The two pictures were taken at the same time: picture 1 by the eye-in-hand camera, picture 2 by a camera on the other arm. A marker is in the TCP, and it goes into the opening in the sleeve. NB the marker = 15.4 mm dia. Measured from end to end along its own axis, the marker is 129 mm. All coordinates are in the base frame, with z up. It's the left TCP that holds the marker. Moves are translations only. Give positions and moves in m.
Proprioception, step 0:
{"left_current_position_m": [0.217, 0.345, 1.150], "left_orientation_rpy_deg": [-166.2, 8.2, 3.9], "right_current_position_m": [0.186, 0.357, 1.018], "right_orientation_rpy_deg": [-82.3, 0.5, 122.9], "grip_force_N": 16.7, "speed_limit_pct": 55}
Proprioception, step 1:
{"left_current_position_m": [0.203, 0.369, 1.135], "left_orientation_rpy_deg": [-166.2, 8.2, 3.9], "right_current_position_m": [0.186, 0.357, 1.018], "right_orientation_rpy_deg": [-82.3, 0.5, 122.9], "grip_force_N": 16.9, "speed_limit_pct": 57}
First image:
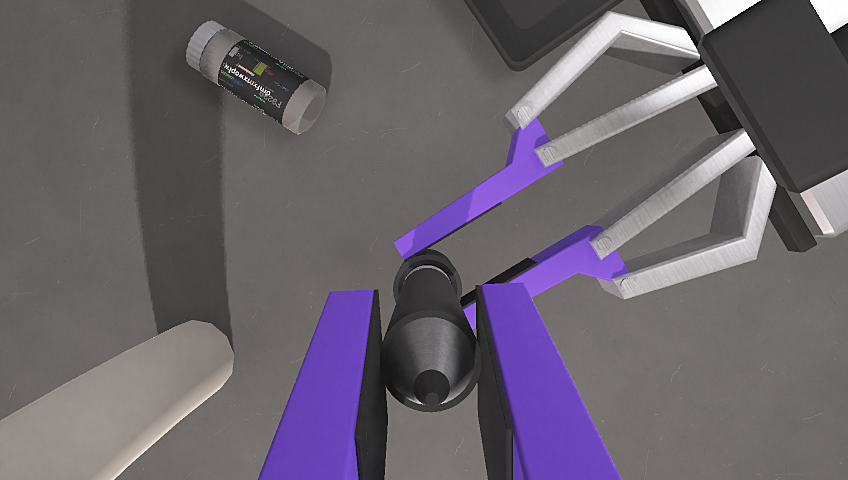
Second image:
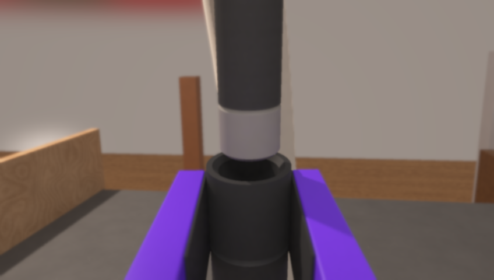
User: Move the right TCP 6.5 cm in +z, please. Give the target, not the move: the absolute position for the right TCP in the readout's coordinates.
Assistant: [0.186, 0.357, 1.083]

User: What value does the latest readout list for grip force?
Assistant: 16.9 N

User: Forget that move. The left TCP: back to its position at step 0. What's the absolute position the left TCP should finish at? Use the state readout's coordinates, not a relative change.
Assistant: [0.217, 0.345, 1.150]
